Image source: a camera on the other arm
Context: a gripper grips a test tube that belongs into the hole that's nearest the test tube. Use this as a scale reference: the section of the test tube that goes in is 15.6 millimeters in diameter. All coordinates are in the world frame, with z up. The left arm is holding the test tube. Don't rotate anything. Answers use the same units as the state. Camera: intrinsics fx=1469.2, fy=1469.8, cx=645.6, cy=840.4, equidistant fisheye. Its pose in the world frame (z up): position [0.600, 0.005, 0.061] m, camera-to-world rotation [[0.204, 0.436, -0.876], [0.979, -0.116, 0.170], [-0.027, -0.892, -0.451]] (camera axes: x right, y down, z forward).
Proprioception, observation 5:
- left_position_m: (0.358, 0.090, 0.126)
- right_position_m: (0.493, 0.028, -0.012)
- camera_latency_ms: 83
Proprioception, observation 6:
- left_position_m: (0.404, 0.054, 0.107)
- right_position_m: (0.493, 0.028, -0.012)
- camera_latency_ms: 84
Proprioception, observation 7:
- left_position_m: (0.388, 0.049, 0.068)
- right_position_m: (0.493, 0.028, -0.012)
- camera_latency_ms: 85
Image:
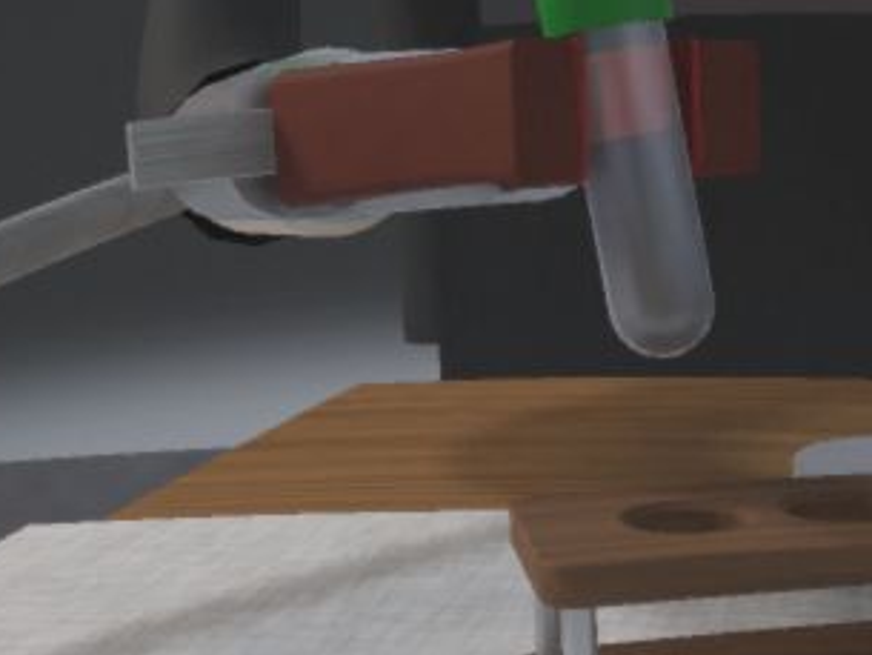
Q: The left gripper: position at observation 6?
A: (0.404, 0.054, 0.107)
